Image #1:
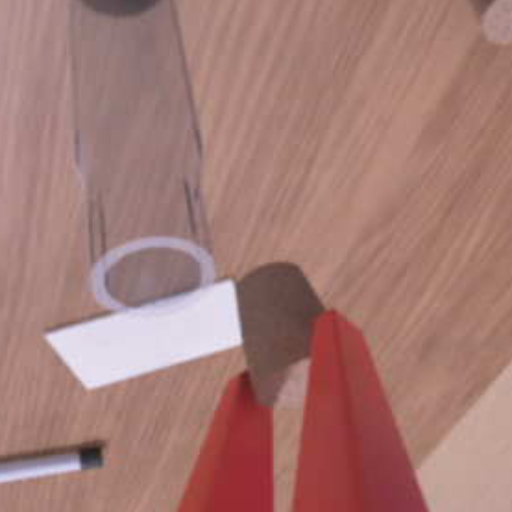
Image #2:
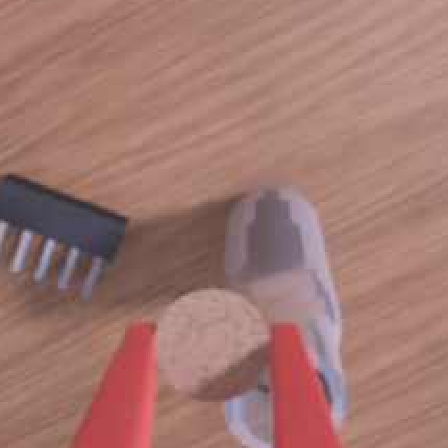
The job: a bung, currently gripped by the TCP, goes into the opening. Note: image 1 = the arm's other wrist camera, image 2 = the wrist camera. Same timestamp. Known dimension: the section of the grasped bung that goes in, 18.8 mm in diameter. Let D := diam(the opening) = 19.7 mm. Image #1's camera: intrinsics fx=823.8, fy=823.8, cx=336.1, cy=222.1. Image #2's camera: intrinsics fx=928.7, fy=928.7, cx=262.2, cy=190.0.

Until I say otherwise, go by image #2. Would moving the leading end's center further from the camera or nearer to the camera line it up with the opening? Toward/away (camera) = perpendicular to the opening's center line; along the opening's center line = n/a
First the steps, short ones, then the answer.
Image #2: leading end at (219,312), opening at (284,402)
Image #1: leading end at (268,283), opening at (154,279)
Let g be the gap along the axis, d the offset away from image #2's camera, and s the offset to the right in image #2
s ≈ -13.2 mm
In image #2 it looks -17.9 mm out along the axis: 0.46 g + 0.88 d + 0.07 s = -17.9
In image #1 it looks 3.8 mm out along the axis: 0.77 g - 0.45 d + 0.46 s = 3.8
Solving: g = 1.2 mm, d = -19.9 mm
Final answer: further
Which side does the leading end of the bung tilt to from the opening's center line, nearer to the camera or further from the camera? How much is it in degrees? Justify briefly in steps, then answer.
Leading end at (219,312)
20 mm back along its center line: (213,339)
If it were straight, that would be at (214,356)
The difference has a component of 16.0 px nearer to the camera
At about 5.27 px/mm, that's 16.0 / 5.27 = 3.0 mm
Its tail end leans asin(3.0 / 20) = 9° that way, so its leading end points further from the camera
Final answer: 9° further
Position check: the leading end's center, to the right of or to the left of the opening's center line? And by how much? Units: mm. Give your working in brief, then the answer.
Leading end at (219,312), opening at (284,402)
Gap along the axis ≈ 1.3 mm
Pushed straight in, it lands at (219,310)
Its miss has a component of 65.8 px to the left
Scale that way ≈ 4.98 px/mm
Offset = 65.8 / 4.98 = 13.2 mm
Final answer: 13.2 mm left
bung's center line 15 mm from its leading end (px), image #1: (290,343)
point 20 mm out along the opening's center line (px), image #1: (163,361)
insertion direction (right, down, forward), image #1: [-0.23, -0.72, 0.65]
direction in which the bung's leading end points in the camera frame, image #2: [0.00, -0.10, 0.99]
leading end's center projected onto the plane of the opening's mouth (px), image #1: (267,278)
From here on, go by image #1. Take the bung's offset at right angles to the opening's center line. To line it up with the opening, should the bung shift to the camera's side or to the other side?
the camera's side
